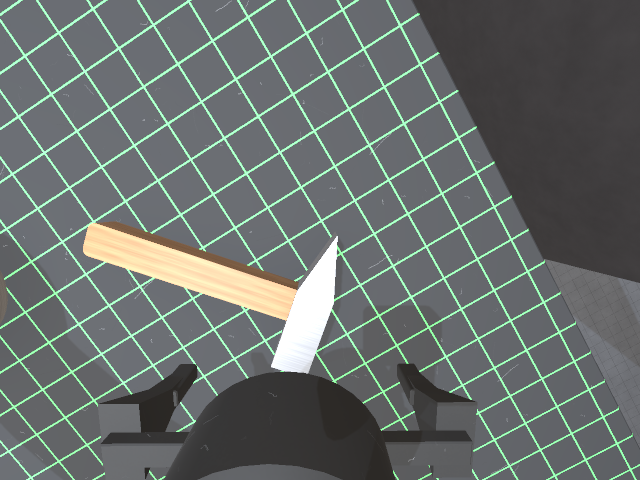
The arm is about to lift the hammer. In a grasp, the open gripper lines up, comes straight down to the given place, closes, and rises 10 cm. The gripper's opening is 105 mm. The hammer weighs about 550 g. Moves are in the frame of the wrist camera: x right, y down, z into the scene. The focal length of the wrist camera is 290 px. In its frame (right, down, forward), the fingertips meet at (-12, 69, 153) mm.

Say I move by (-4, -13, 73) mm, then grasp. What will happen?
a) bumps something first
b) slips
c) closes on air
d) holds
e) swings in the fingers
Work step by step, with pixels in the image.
Open fingertips: (231, 312) and (366, 312)
Their height above the table: 11 mm
Way in: clear.
The fingers overlap it by 17 mm from their tips.
Width at the pads: 34 mm
Once gripped, the pads press on it about 25° from head-on.
Weight: about 550 g
Center of mass: (298, 308), 4 mm horizontally from the middle of where it's gripped
The pads can hold that.
Answer: d
